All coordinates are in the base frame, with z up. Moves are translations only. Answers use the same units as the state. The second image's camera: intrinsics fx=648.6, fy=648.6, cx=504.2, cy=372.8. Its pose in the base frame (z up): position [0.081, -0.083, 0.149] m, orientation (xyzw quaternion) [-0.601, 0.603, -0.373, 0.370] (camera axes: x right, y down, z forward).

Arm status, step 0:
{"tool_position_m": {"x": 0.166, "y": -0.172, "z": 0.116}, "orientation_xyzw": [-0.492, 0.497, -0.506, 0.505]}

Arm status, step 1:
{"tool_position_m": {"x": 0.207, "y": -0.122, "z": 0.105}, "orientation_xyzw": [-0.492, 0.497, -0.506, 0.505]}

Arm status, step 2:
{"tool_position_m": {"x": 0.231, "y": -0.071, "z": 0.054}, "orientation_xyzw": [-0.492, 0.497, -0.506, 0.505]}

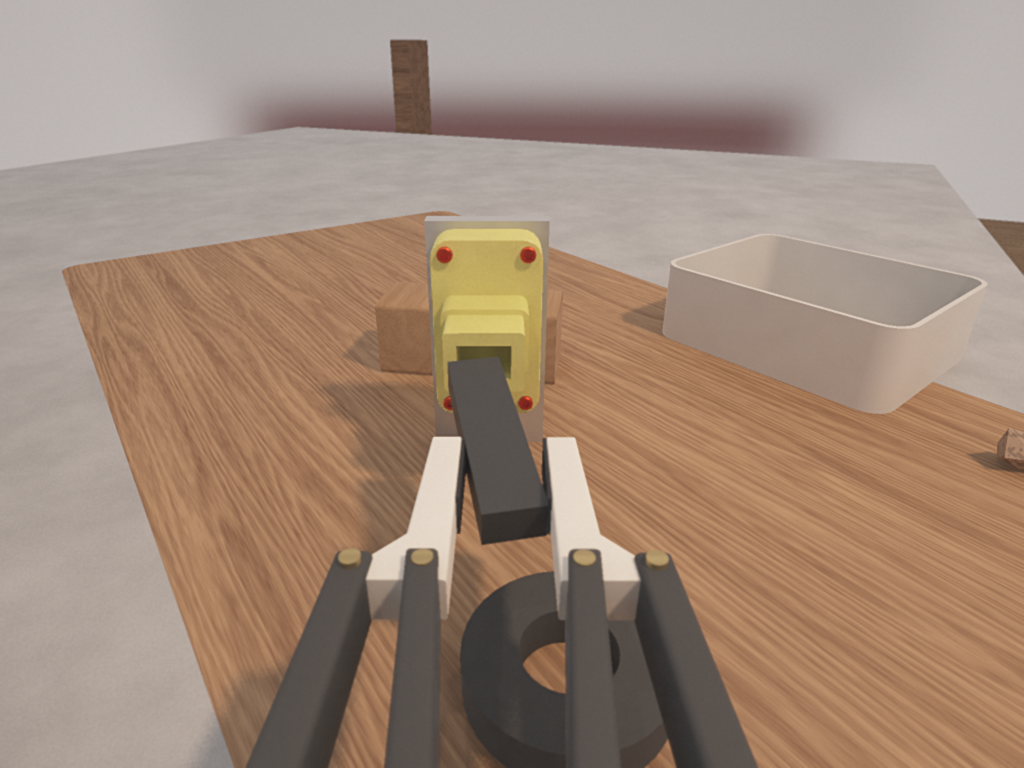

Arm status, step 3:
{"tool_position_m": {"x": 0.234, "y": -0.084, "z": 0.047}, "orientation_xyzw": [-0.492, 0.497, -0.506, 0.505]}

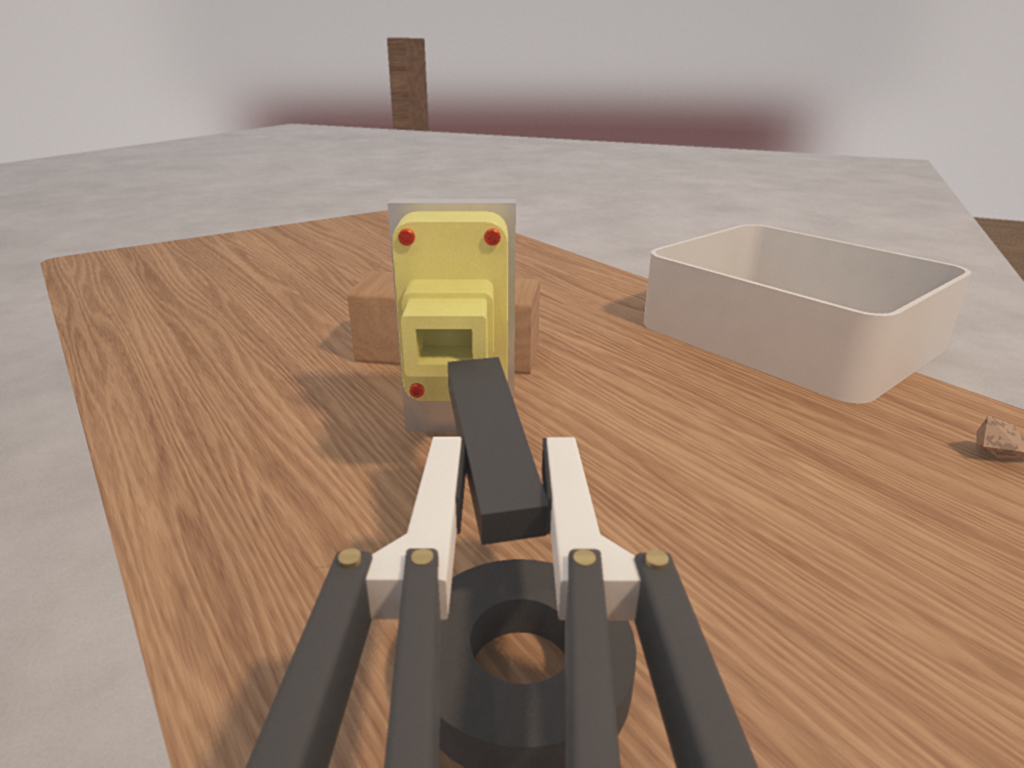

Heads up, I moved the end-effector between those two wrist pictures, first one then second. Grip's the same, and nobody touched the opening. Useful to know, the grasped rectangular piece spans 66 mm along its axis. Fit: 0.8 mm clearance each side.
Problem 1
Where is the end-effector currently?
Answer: {"x": 0.234, "y": -0.084, "z": 0.047}

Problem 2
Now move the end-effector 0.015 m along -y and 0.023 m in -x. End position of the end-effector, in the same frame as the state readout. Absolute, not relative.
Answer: {"x": 0.211, "y": -0.099, "z": 0.047}
